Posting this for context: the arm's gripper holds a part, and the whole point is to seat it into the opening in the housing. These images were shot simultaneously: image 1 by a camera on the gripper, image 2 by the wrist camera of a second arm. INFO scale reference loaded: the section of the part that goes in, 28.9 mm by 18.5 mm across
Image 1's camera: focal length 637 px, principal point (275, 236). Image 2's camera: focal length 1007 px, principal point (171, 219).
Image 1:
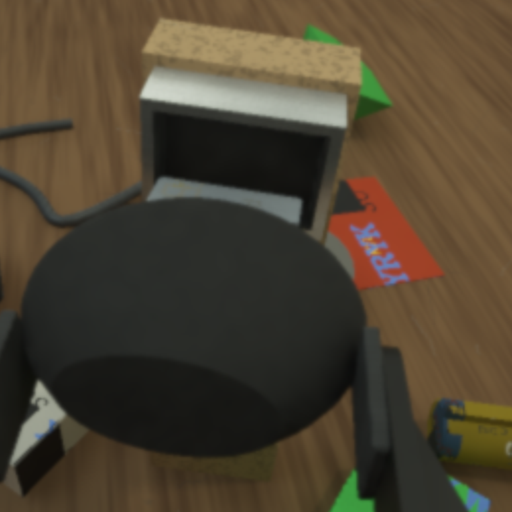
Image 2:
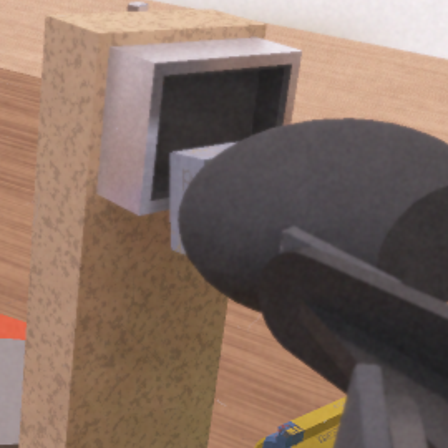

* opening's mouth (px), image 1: (237, 174)
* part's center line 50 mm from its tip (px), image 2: (440, 243)
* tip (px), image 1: (228, 224)
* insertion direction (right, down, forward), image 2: [-0.66, -0.33, 0.68]
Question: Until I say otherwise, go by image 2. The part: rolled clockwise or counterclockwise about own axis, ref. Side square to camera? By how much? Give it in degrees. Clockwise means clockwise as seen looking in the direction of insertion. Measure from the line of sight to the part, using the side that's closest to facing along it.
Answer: counterclockwise, 19°
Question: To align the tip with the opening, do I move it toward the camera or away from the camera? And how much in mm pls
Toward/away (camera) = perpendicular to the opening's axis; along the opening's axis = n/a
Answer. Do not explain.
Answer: toward, 3.6 mm
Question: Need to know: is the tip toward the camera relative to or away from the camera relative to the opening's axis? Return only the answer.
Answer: away
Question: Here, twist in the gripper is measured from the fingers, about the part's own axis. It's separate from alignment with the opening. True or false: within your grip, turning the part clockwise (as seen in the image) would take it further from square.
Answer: True
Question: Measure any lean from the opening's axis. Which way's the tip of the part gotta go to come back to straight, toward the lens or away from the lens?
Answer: Toward
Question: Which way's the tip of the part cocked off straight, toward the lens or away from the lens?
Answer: Away
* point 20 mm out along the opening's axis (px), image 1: (223, 239)
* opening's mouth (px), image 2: (223, 130)
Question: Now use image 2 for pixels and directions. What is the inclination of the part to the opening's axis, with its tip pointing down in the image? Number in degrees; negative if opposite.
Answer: 7
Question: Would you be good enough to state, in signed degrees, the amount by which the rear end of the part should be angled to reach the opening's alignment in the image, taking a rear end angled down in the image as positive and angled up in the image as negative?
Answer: +7°
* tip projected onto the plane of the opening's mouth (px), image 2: (214, 184)
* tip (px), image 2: (225, 189)
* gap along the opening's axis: 3.1 mm
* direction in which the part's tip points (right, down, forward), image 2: [-0.63, -0.19, 0.75]
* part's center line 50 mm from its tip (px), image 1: (168, 402)
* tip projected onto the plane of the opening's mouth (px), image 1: (230, 215)
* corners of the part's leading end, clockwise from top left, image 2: (170, 153), (276, 136), (275, 221), (170, 245)
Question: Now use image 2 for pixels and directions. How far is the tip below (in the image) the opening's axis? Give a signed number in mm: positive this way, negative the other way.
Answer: 10.4
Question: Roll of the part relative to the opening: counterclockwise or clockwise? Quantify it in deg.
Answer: counterclockwise, 1°
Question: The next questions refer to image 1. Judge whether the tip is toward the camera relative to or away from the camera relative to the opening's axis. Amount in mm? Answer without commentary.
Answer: away, 11.0 mm
